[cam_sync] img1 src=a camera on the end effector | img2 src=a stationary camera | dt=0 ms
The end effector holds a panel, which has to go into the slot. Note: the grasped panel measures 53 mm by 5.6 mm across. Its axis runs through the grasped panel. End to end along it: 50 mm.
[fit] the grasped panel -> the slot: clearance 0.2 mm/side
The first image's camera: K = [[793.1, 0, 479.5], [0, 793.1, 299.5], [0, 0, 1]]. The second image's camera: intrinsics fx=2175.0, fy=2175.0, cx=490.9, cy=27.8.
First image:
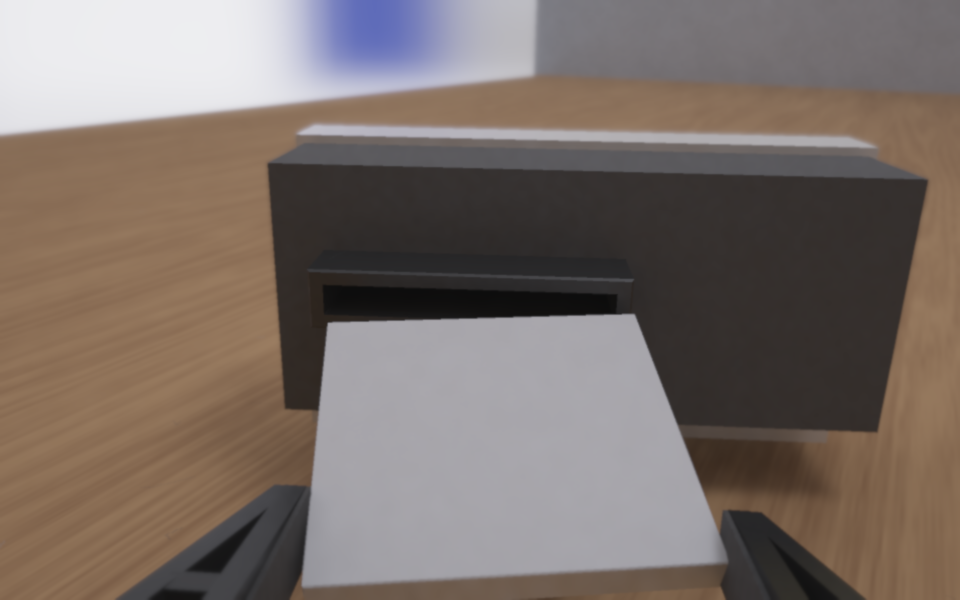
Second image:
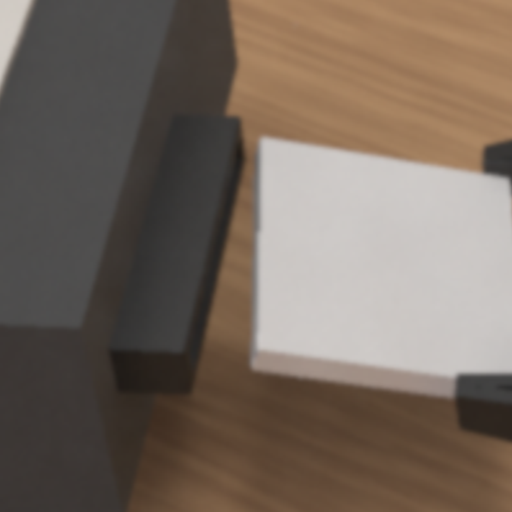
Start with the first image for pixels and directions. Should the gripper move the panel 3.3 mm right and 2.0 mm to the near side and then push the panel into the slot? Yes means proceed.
No. That move goes the wrong way. Tilt the panel's back end 11 degrees left and 17 degrees to the near side, pivoting on its leading end. Shift the panel 3.3 mm left and 2.0 mm to the near side. Then slide it straight in.
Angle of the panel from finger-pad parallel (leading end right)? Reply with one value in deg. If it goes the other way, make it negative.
-9
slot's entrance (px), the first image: (468, 304)
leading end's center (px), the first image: (483, 330)
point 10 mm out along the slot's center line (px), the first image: (464, 324)
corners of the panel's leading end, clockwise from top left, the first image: (328, 322), (634, 313), (629, 337), (330, 346)
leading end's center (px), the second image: (255, 247)
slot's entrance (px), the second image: (217, 249)
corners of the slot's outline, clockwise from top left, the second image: (240, 136), (243, 158), (193, 373), (189, 350)
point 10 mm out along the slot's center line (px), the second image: (272, 251)
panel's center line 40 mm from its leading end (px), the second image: (464, 280)
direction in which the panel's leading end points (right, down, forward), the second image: [-0.95, -0.18, -0.24]
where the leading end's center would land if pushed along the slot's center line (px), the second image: (222, 246)
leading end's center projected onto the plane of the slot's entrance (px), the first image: (484, 317)
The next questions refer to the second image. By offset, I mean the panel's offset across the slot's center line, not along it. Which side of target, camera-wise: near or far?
Far.
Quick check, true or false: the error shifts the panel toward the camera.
False
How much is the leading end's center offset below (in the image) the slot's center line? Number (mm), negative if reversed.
-0.5
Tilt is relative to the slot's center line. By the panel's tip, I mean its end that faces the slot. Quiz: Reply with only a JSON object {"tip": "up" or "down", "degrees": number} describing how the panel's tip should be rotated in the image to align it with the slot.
{"tip": "down", "degrees": 6}
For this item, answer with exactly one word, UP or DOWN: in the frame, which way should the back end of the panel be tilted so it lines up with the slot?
UP
